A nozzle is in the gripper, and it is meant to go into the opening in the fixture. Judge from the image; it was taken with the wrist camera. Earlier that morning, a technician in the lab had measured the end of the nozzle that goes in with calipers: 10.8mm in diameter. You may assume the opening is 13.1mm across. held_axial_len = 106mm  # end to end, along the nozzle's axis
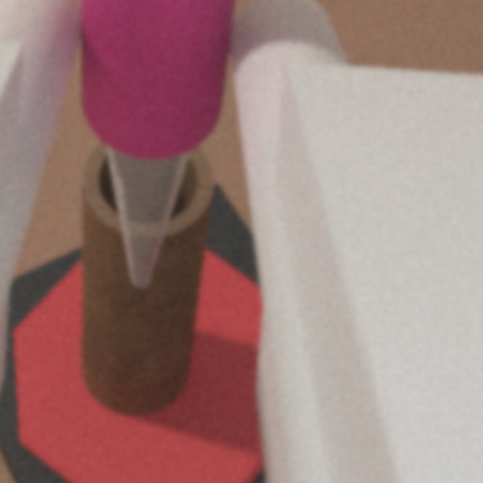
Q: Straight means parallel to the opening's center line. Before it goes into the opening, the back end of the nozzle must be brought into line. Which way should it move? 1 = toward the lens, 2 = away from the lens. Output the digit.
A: 2

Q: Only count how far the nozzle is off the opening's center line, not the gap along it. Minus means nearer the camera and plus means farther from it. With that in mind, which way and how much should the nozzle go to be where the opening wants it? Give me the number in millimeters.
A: +14.6 mm

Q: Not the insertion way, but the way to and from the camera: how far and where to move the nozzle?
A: 14.6 mm farther from the camera
